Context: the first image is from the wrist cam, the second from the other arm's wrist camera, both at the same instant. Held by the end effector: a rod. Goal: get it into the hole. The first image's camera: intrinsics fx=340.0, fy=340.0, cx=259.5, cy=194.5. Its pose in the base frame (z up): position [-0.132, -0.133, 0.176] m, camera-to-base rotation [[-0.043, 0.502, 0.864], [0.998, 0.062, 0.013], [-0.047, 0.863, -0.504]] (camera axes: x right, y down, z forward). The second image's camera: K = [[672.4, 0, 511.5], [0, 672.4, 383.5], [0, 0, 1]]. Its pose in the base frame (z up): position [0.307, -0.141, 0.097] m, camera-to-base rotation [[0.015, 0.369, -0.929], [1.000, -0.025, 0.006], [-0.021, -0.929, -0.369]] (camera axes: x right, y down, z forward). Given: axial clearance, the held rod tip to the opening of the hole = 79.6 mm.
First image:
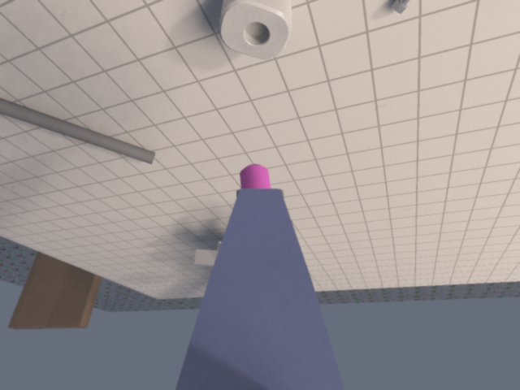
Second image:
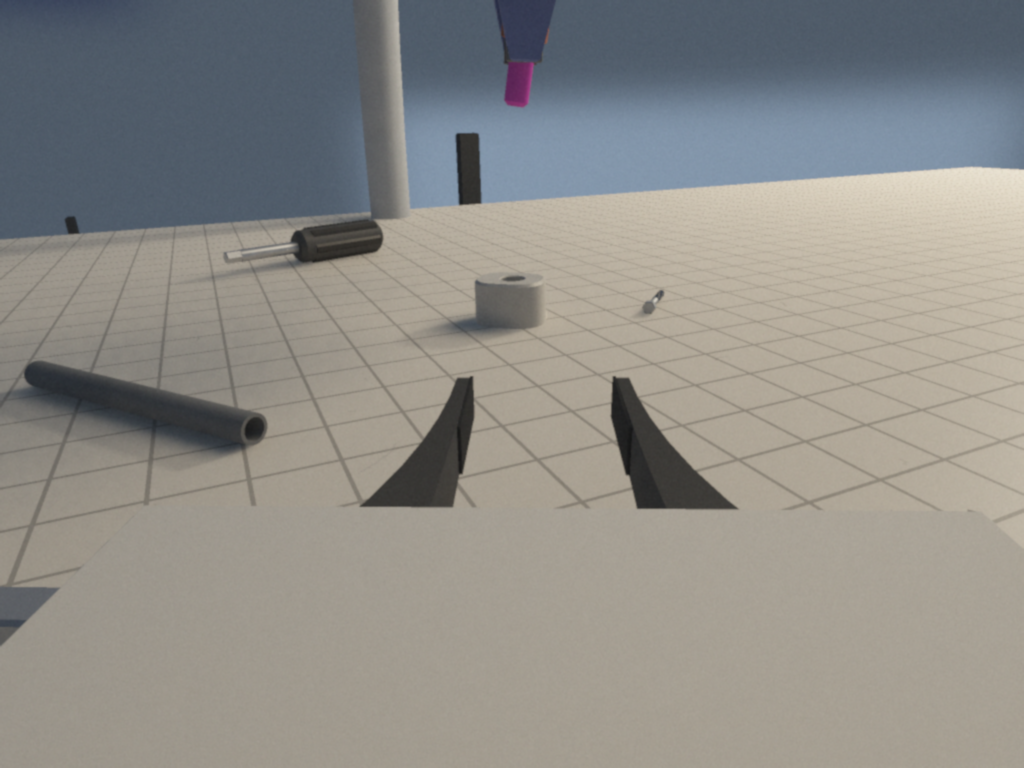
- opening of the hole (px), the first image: [256, 34]
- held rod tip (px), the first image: [253, 169]
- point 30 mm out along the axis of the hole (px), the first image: [253, 76]
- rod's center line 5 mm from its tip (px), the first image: [254, 180]
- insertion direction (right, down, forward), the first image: [0.05, -0.86, 0.50]
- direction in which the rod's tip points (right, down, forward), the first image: [-0.11, -0.87, 0.48]
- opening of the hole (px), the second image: [512, 278]
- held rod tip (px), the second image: [515, 106]
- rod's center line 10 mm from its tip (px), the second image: [518, 82]
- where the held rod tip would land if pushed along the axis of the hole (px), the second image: [518, 279]
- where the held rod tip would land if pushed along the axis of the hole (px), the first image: [262, 38]
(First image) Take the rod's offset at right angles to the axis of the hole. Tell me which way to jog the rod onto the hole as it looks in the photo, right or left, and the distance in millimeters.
Left, 3.1 millimeters
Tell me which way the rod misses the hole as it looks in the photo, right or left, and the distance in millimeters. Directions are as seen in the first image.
Right, 3.1 millimeters
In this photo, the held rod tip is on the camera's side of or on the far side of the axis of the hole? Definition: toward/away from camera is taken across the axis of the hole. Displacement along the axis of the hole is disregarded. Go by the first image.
far side
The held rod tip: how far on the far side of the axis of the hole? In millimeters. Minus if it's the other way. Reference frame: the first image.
2.0
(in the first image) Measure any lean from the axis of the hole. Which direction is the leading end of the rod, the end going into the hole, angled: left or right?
left
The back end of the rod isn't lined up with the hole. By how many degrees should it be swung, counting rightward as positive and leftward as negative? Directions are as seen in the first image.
-9.0°
